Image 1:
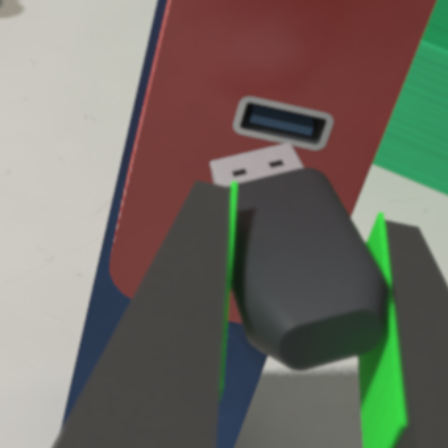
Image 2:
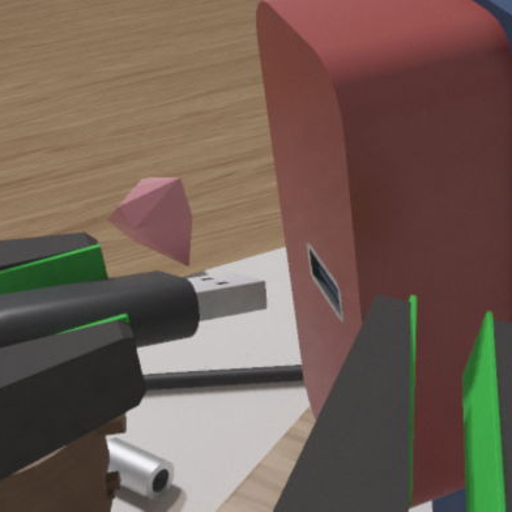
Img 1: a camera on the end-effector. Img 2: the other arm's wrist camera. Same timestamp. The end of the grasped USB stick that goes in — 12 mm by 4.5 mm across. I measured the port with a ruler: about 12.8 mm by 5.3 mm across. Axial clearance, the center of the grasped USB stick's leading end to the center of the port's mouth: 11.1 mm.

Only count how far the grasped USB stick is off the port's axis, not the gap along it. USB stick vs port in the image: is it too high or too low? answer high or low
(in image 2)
high
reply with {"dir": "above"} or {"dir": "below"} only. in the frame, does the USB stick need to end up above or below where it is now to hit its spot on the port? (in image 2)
{"dir": "below"}
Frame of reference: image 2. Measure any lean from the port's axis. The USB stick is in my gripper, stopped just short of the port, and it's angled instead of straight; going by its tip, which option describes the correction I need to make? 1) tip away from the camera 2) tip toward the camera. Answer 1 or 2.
2
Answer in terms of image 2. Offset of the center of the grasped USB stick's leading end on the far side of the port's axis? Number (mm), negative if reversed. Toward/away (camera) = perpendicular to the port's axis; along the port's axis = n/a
4
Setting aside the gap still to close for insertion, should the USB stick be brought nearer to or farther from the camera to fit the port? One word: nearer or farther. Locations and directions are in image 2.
nearer
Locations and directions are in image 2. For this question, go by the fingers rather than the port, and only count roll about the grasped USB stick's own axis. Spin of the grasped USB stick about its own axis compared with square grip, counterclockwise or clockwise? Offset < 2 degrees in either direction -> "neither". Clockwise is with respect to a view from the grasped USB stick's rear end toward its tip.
counterclockwise
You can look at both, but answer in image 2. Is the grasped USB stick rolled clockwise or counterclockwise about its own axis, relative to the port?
counterclockwise
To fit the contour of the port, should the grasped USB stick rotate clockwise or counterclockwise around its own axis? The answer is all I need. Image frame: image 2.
clockwise
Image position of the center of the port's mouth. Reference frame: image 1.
[283, 123]
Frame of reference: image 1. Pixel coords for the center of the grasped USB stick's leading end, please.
[252, 164]
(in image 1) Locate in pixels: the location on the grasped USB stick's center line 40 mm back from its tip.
[322, 320]
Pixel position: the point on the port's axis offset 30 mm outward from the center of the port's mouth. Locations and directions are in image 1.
[281, 258]
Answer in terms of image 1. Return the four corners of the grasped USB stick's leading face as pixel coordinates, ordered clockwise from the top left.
[209, 160], [290, 141], [294, 168], [214, 188]
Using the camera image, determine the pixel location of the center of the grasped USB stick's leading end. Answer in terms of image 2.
[248, 289]
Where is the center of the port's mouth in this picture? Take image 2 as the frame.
[324, 281]
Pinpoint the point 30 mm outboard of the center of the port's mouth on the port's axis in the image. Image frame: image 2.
[132, 340]
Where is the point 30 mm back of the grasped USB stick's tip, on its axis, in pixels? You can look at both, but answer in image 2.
[54, 323]
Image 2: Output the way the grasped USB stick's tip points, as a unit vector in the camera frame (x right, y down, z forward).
[0.80, -0.11, 0.59]
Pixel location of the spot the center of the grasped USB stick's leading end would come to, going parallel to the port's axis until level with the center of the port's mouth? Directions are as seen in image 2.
[315, 269]
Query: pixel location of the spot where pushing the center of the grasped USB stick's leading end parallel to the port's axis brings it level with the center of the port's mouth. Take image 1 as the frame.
[254, 120]
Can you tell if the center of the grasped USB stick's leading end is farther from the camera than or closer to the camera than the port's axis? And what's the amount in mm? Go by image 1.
0 mm
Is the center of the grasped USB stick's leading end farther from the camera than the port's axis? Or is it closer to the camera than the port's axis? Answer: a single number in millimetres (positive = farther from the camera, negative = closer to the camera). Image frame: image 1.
0
